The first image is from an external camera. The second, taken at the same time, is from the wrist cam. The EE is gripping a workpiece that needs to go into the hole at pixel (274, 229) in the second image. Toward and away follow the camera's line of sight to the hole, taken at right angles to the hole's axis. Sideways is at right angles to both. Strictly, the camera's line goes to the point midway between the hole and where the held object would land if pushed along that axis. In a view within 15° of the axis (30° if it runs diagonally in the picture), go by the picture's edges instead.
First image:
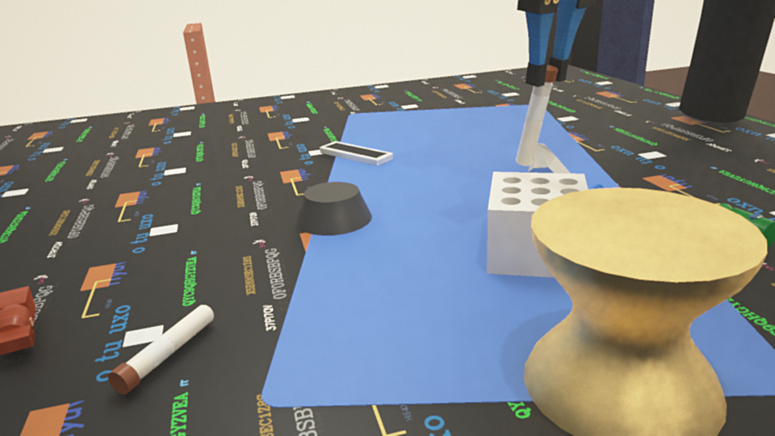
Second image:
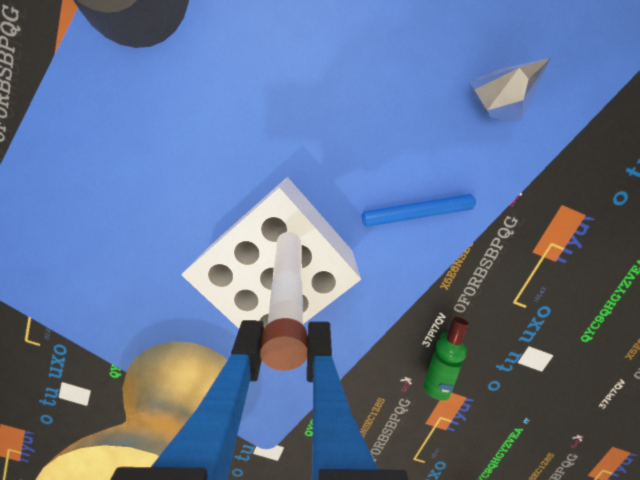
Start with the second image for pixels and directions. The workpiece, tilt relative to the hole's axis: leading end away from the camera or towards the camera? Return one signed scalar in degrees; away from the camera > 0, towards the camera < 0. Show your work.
Leading end at (289,241)
50 mm back along its center line: (286,304)
If it were straight, that would be at (278,283)
The difference has a component of 18.9 px away from the camera
At about 2.42 px/mm, that's 18.9 / 2.42 = 7.8 mm
Its tail end leans asin(7.8 / 50) = 9° that way, so its leading end points towards the camera
So: -9
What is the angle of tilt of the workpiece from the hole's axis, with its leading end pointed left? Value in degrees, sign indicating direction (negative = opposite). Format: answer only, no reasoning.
7
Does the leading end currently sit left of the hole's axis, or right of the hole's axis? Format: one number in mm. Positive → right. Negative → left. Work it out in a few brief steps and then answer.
Leading end at (289,241), hole at (274,229)
Gap along the axis ≈ 12.8 mm
Pushed straight in, it lands at (290,234)
Its miss has a component of 17.5 px right
Scale that way ≈ 1.83 px/mm
Offset = 17.5 / 1.83 = 9.6 mm
So: 9.6
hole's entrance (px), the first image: (512,180)
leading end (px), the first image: (523,162)
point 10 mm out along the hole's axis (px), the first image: (512,168)
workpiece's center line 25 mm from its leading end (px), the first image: (531,132)
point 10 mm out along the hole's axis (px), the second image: (271,234)
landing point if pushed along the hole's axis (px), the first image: (522,178)
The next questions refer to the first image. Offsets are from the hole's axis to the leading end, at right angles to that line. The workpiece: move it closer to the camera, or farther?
Closer
